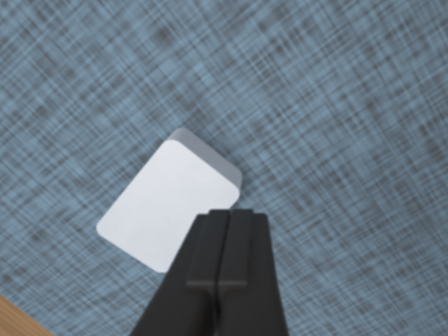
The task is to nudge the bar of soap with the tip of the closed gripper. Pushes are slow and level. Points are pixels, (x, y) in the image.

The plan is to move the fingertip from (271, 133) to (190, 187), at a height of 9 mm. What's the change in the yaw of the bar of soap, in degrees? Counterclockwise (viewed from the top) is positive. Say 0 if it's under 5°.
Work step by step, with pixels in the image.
In the image, it goes mostly left.
The center of mass is at (171, 202).
The push's line passes through the center of mass.
Pushing left, through the center of mass, slides it with almost no turn.
Answer: 0
